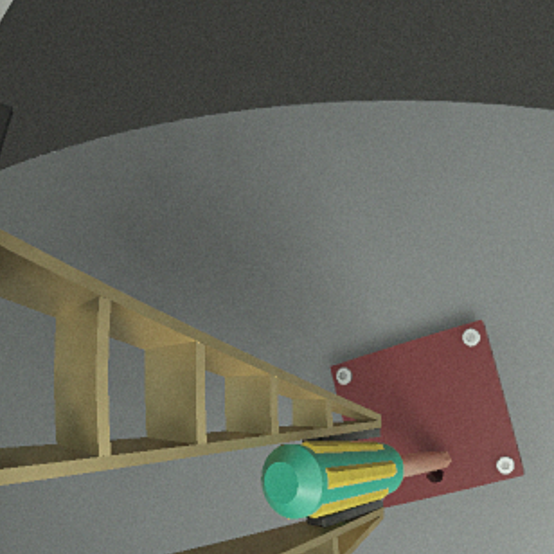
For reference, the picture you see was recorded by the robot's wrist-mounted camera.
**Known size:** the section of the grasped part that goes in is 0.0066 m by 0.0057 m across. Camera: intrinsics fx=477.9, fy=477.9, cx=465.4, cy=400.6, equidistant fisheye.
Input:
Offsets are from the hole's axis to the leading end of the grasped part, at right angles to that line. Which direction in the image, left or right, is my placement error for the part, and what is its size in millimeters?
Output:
Right, 3.7 mm
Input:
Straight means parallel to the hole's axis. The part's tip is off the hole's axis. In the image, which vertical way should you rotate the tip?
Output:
Up
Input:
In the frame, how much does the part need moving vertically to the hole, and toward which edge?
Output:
6.1 mm, toward the bottom edge
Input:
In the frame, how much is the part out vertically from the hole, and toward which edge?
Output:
6.1 mm, toward the top edge
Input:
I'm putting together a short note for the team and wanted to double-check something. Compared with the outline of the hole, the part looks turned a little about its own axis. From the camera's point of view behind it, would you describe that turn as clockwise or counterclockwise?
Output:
Clockwise
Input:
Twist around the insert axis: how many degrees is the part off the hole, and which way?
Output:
15°, clockwise
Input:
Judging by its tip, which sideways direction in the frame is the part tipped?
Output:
Right
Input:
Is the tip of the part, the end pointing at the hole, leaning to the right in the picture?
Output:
Yes
